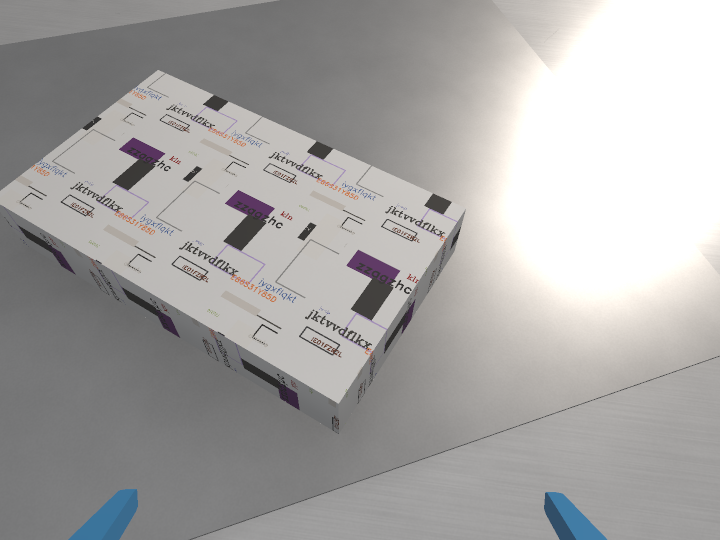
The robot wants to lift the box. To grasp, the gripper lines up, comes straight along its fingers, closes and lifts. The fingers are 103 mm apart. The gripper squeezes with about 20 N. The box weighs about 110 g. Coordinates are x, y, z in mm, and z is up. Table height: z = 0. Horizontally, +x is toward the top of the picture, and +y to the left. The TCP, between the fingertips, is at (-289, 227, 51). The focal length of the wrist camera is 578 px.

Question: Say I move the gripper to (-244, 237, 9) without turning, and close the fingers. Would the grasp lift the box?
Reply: No.
